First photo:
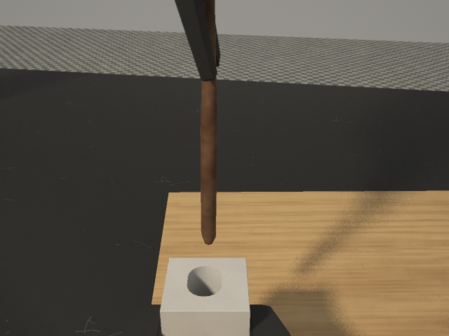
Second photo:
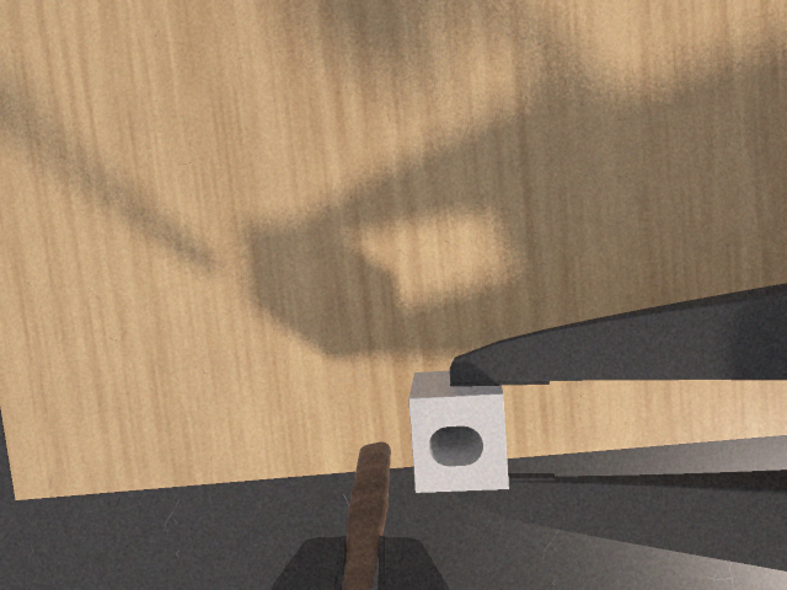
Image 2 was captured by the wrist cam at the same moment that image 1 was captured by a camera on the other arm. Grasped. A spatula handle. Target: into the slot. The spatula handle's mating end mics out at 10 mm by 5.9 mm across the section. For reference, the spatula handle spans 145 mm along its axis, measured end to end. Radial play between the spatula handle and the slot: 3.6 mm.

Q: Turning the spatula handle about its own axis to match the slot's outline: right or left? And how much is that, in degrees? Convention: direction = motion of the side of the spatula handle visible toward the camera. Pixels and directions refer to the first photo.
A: 9° left
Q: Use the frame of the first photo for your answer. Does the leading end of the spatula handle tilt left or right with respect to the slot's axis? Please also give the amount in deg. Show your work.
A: Leading end at (208, 240)
50 mm back along its center line: (208, 134)
If it were straight, that would be at (206, 131)
The difference has a component of 2.4 px right
At about 2.67 px/mm, that's 2.4 / 2.67 = 0.9 mm
Its rear end leans asin(0.9 / 50) = 1° that way, so its leading end points left
=> 1° left
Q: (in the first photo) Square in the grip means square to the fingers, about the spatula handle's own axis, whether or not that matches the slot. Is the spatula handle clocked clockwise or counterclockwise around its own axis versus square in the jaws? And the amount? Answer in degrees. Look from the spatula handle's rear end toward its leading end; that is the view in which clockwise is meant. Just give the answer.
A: 13° counterclockwise
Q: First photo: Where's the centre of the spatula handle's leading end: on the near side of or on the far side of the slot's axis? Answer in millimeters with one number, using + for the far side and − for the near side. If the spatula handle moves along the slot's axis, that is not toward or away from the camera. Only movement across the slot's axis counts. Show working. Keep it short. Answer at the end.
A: The first photo: leading end at (208, 240), slot at (204, 280)
The second photo: leading end at (375, 448), slot at (455, 446)
Let g be the gap along the axis, d the offset away from the first photo's camera, and s the offset to the right in the first photo
s ≈ 1.8 mm
In the first photo it looks 16.7 mm out along the axis: 0.76 g + 0.65 d = 16.7
In the second photo it looks -25.5 mm across the axis (right is positive): -0.99 d - 0.11 s = -25.5
Solving: g = 0.1 mm, d = 25.6 mm
=> 25.6
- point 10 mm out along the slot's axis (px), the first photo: (204, 259)
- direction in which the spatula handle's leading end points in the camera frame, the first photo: [-0.02, 0.86, 0.50]
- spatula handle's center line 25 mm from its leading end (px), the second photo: (372, 474)
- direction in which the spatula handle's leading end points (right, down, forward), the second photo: [0.02, -0.11, 0.99]
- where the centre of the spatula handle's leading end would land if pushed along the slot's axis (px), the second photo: (375, 448)
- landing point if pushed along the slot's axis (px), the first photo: (208, 240)
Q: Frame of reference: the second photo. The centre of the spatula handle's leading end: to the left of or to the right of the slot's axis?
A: left
